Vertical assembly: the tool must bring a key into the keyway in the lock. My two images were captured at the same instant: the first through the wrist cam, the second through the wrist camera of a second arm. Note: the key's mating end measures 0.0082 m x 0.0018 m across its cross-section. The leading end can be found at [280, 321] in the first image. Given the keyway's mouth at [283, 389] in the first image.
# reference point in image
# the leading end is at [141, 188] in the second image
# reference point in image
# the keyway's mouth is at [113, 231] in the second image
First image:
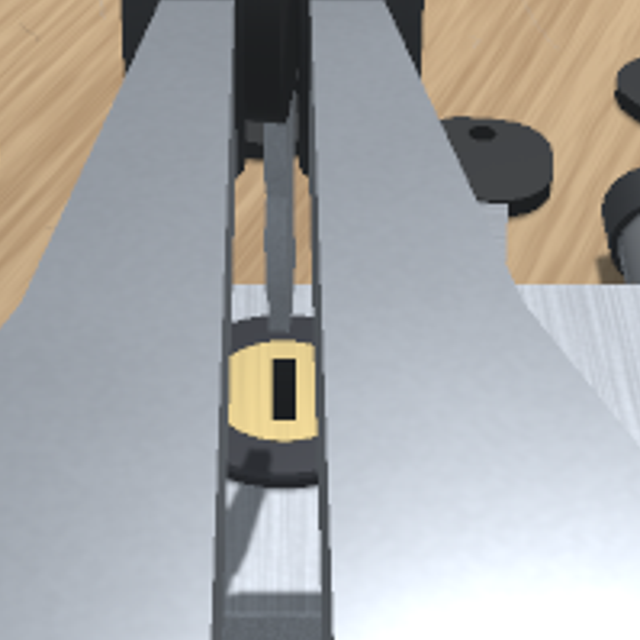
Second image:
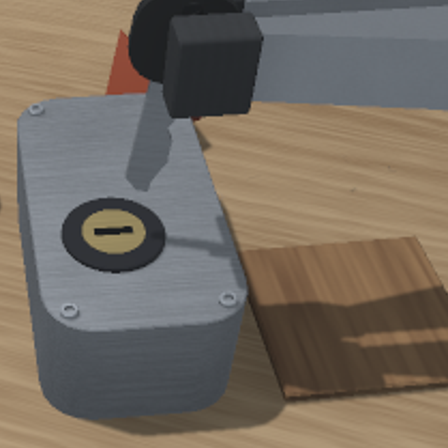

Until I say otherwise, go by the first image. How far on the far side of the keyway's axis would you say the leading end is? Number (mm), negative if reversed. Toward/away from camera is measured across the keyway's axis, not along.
-5

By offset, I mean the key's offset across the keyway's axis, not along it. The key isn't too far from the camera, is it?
No, it isn't.

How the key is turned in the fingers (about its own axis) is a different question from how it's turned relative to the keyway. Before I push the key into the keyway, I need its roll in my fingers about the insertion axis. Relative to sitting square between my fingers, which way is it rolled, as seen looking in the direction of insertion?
Clockwise

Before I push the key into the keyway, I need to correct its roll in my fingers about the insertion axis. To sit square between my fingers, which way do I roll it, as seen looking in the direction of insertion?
Counterclockwise

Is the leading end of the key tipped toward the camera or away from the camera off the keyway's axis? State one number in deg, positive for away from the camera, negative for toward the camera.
8

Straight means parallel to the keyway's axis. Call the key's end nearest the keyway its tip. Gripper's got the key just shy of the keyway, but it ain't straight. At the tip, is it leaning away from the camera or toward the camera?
Away

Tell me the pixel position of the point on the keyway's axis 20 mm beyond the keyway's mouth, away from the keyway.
[284, 218]

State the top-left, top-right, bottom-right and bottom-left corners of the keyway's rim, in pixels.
[271, 359], [295, 359], [296, 420], [271, 420]

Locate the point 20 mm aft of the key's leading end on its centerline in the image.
[278, 154]

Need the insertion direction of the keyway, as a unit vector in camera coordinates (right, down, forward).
[0.00, 0.89, 0.46]

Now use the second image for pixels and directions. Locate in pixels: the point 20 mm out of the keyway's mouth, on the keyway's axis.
[119, 161]

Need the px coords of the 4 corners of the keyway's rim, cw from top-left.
[93, 228], [132, 226], [133, 233], [95, 236]

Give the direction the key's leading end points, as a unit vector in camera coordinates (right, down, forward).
[-0.12, 0.70, 0.70]

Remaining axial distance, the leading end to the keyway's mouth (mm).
12 mm

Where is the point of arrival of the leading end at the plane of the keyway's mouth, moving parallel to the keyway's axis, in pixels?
[137, 230]

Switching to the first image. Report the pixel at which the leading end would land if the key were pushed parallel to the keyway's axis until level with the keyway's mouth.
[280, 427]

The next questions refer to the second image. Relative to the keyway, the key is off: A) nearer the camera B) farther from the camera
B
